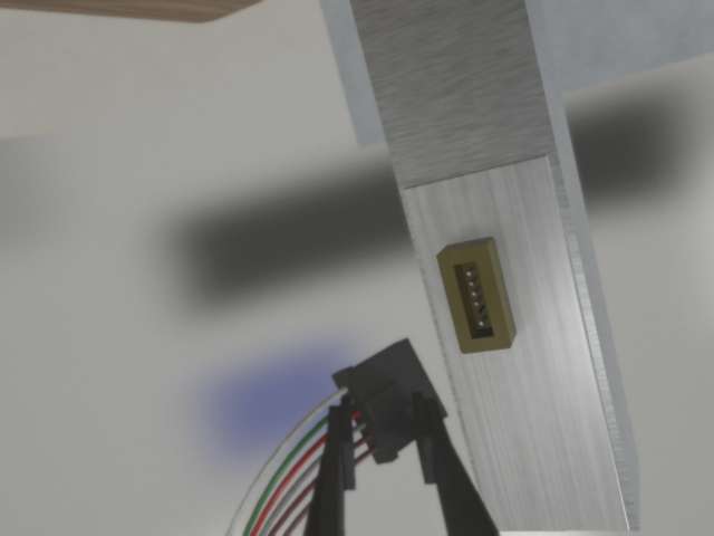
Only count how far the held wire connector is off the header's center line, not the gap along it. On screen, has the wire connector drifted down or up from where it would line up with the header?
Down

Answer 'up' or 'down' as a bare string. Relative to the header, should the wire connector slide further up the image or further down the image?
up

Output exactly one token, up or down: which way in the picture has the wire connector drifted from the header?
down

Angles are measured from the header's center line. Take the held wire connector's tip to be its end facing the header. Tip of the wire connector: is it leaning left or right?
Right.

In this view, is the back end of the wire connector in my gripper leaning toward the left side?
Yes

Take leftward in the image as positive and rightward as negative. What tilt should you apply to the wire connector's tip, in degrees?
25°

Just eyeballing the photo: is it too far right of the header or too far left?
It's too far left.

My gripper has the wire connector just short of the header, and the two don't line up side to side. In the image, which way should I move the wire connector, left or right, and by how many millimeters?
Right, 5 mm

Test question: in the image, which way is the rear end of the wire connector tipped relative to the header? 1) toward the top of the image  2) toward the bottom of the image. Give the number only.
2

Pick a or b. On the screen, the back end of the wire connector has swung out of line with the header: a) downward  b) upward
a

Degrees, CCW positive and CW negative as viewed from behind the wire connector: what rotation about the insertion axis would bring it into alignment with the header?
-19°

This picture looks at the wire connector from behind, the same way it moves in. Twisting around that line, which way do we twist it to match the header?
Clockwise.

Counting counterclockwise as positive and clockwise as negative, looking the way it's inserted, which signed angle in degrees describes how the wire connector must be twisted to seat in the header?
-19°
